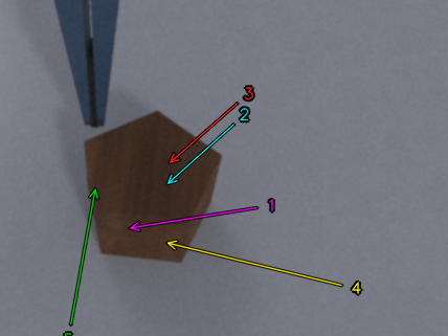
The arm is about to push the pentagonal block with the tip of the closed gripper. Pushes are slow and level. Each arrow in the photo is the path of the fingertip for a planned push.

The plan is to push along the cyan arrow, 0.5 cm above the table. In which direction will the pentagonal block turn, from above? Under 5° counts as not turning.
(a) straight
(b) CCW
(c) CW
a
